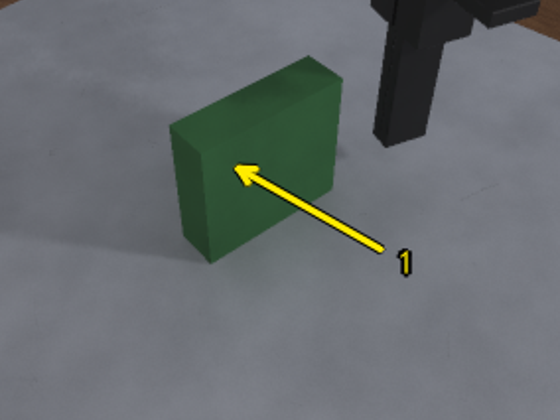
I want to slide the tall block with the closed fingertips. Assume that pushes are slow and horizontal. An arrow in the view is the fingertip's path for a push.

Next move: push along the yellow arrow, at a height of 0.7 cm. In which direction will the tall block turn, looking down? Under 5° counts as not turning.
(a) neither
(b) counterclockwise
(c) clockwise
b
